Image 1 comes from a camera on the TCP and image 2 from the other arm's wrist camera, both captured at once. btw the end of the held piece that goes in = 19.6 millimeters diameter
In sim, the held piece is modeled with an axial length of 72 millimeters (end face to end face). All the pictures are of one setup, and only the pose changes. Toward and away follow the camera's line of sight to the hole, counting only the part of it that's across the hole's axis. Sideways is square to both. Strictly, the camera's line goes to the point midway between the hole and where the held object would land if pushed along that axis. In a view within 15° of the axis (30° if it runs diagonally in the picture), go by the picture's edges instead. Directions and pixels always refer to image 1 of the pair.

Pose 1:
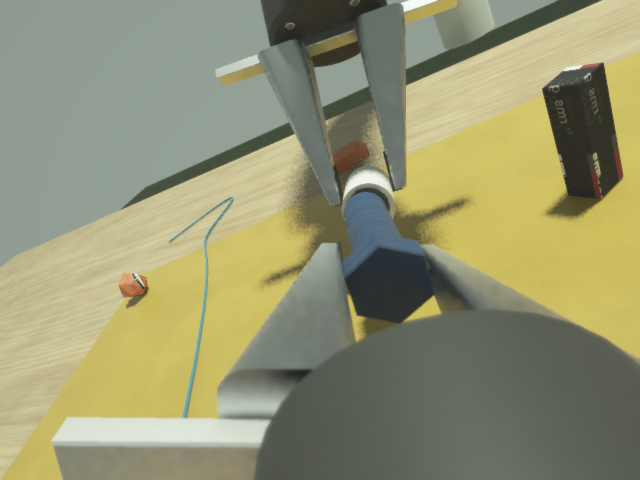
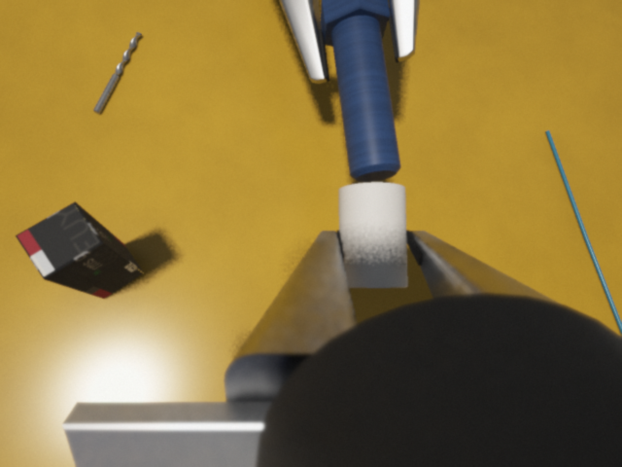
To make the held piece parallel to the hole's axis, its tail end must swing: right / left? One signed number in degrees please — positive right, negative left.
-7
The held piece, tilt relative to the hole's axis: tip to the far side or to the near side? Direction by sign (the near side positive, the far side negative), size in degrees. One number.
1
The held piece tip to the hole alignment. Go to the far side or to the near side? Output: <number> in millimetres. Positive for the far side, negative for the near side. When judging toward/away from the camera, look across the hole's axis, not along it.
0.5
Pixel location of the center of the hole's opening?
[368, 209]

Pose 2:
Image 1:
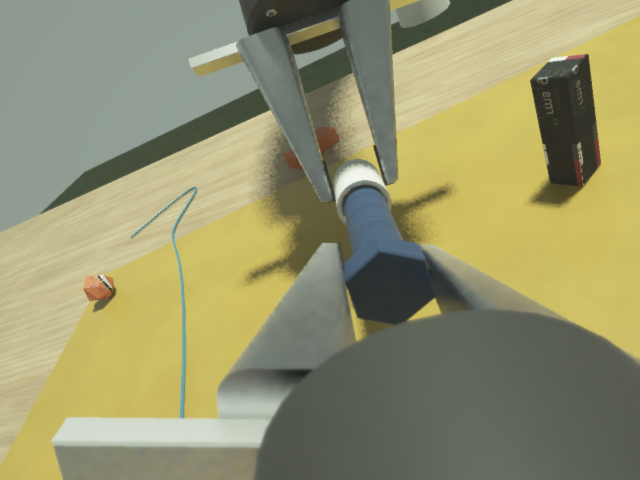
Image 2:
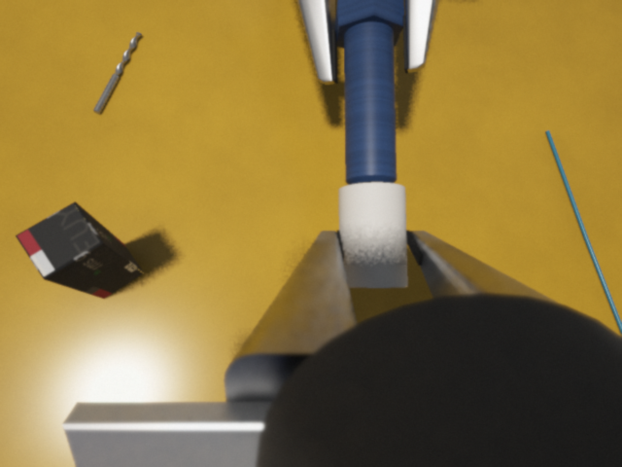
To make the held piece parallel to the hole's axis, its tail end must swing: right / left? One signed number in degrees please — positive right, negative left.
0
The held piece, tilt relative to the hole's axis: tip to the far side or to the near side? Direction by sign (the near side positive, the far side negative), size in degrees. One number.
0
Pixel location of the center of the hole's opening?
[364, 206]

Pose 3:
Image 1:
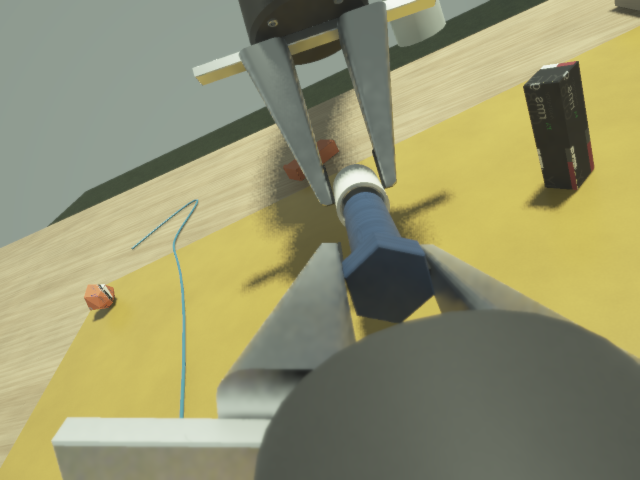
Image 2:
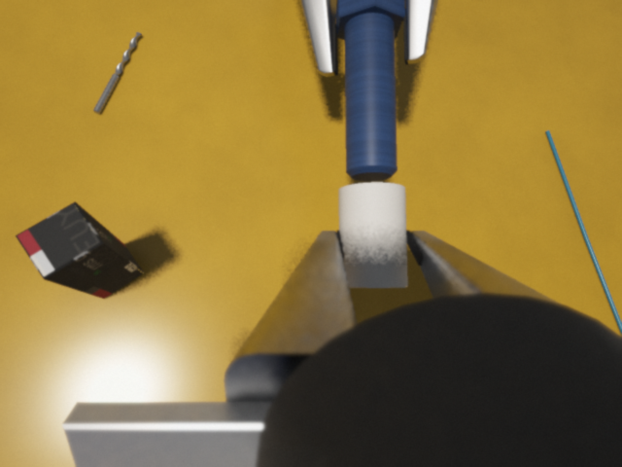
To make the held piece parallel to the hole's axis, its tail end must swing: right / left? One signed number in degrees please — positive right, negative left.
0
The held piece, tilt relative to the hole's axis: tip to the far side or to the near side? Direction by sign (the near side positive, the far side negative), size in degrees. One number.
0
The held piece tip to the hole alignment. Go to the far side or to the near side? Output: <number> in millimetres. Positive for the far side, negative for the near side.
0.0
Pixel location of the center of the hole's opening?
[363, 207]

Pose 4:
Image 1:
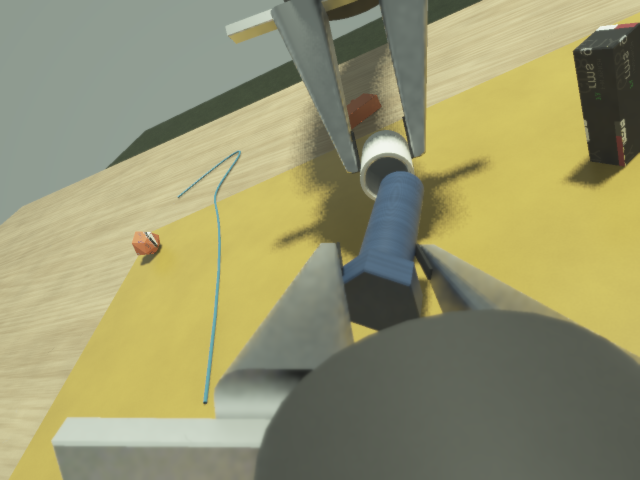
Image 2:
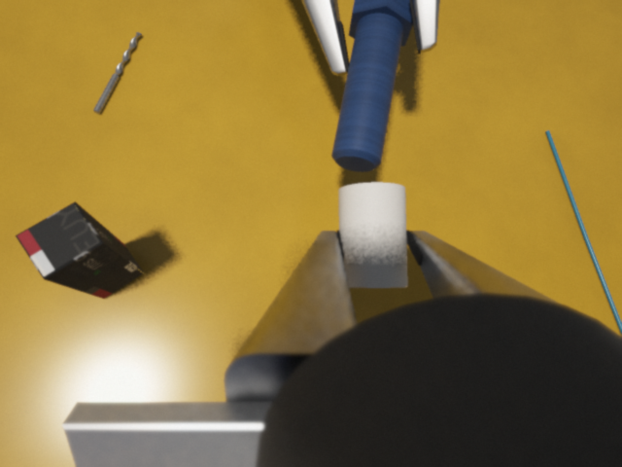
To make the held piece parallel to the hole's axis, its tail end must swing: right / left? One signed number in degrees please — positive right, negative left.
10
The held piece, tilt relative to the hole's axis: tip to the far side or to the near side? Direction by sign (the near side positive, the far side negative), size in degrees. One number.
7
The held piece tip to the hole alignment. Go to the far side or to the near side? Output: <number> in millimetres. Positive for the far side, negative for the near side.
-1.4
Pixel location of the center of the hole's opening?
[387, 178]
